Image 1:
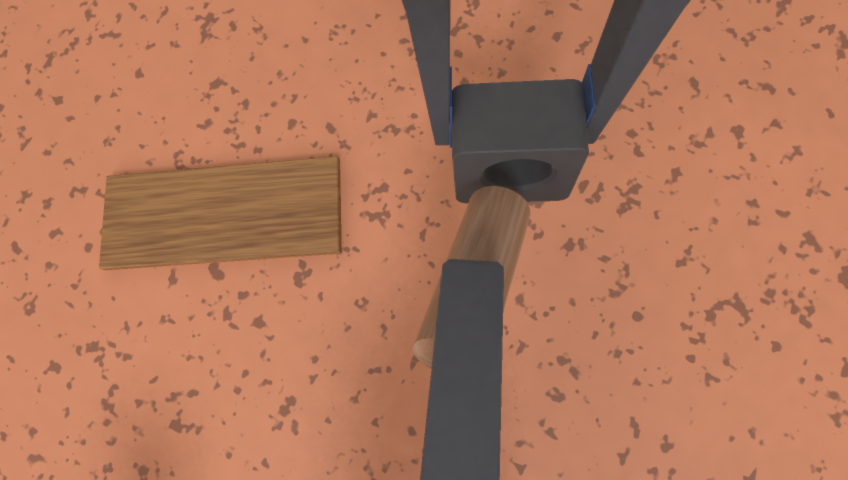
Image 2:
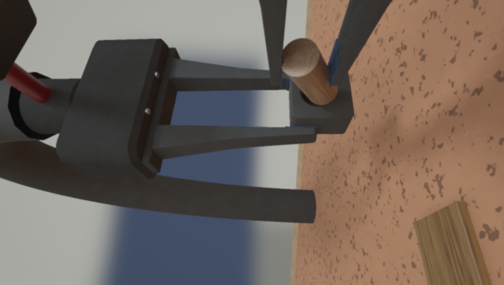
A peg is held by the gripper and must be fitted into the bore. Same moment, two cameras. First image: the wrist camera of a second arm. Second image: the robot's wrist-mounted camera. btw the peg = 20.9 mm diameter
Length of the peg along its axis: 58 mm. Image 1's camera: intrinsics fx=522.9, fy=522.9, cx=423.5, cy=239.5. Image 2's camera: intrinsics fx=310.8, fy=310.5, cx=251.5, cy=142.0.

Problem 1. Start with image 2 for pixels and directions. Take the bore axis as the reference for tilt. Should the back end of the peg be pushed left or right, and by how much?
Right, 16°

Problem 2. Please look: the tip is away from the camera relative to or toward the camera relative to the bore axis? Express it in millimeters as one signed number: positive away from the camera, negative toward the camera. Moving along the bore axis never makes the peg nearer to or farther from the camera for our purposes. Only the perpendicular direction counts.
-6.0

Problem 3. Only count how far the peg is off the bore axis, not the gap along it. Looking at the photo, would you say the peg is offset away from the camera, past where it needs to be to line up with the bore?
No

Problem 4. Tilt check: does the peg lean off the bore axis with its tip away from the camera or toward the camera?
away

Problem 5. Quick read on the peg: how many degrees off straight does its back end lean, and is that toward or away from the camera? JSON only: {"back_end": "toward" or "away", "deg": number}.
{"back_end": "toward", "deg": 23}

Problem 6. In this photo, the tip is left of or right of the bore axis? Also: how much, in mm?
right, 2.7 mm

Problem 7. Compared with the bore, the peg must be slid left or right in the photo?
Left
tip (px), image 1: [499, 209]
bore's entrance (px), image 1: [517, 176]
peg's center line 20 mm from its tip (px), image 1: [484, 254]
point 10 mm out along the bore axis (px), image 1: [519, 203]
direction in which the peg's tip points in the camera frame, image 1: [0.32, -0.74, 0.59]
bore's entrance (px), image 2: [317, 91]
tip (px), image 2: [322, 90]
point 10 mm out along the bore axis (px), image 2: [319, 83]
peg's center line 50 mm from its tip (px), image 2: [303, 62]
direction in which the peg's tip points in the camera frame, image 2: [0.41, 0.14, 0.90]
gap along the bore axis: 11.3 mm
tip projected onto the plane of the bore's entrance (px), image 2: [319, 99]
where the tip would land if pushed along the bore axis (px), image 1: [498, 177]
